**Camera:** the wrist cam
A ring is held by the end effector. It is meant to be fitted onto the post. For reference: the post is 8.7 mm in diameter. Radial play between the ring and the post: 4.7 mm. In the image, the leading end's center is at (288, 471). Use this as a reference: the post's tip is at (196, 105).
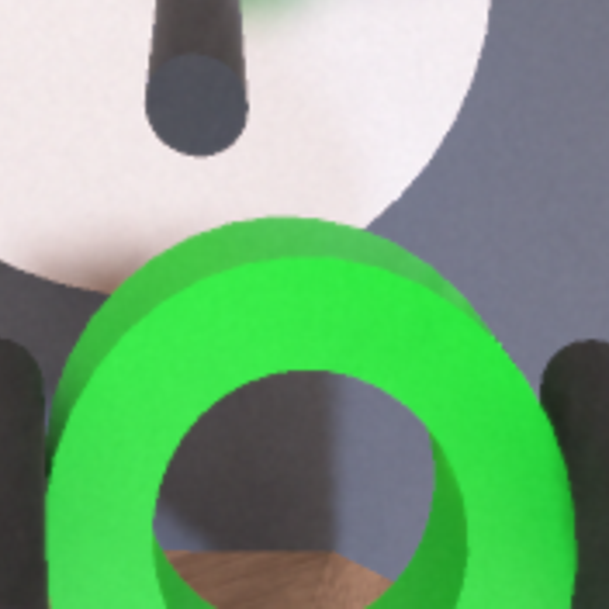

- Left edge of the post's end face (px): (144, 104)
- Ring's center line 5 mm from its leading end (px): (307, 527)
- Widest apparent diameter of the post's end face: 107 px
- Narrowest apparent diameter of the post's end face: 99 px
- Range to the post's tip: 11.2 cm
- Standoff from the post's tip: 26.3 mm
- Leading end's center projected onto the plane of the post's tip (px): (267, 236)
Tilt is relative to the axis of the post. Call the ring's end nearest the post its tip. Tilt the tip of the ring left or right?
Right
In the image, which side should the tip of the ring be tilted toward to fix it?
Right
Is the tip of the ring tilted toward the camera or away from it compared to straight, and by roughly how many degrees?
Away from the camera, 6°
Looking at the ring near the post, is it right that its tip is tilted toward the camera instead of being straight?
No
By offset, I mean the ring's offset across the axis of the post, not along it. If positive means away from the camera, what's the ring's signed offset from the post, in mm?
+10.8 mm
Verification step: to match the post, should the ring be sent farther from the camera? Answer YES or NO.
NO
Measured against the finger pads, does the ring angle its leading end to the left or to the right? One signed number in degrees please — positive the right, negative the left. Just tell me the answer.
0
